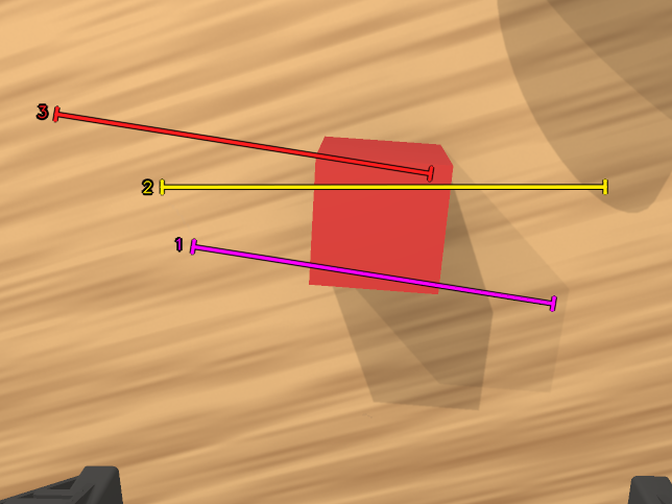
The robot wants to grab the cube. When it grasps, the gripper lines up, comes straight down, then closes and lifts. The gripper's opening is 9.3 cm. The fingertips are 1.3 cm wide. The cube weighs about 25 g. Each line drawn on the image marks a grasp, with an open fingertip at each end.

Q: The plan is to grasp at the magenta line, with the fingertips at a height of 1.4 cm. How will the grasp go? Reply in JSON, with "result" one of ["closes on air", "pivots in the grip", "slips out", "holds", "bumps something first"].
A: {"result": "holds"}
